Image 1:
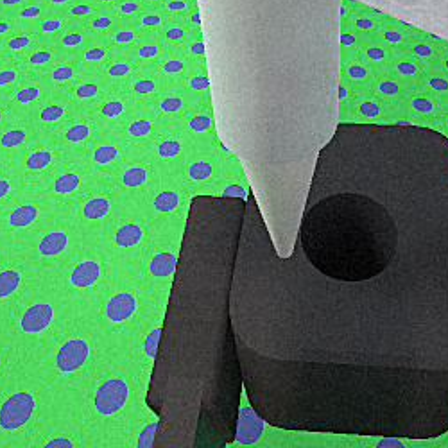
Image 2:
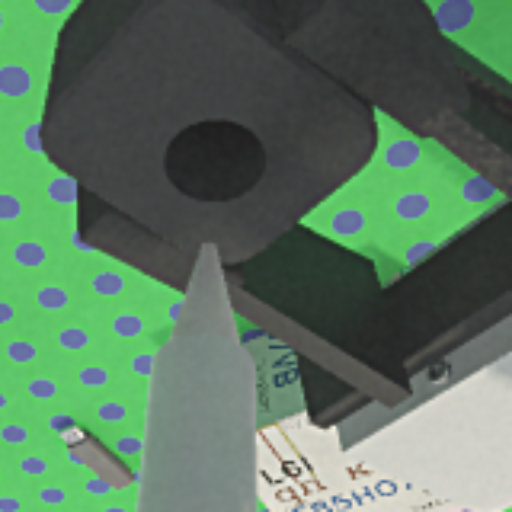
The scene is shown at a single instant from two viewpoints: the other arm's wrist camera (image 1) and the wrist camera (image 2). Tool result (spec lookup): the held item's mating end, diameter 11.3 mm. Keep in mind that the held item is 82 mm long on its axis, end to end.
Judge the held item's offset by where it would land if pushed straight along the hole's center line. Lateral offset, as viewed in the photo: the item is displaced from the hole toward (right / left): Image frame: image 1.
Left

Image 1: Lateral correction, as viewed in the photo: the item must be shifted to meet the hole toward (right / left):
Right

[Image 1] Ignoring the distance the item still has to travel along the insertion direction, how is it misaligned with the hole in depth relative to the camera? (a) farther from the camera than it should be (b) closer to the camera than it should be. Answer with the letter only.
b

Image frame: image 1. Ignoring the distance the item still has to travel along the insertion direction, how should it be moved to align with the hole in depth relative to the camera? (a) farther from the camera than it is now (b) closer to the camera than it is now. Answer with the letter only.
a

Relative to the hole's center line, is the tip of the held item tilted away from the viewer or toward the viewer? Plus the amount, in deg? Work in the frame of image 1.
3 degrees toward

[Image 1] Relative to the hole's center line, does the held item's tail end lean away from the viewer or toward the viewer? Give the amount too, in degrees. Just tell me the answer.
3 degrees away
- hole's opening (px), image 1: (349, 234)
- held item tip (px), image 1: (284, 250)
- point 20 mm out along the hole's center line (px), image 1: (353, 150)
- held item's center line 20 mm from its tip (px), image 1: (279, 153)
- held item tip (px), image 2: (209, 248)
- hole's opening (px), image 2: (214, 162)
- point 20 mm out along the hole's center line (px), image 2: (216, 250)
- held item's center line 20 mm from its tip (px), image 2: (204, 339)
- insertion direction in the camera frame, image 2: [0.06, -0.69, 0.72]
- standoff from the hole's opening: 6 mm
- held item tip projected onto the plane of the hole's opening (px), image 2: (208, 221)
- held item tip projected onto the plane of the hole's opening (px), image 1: (286, 274)
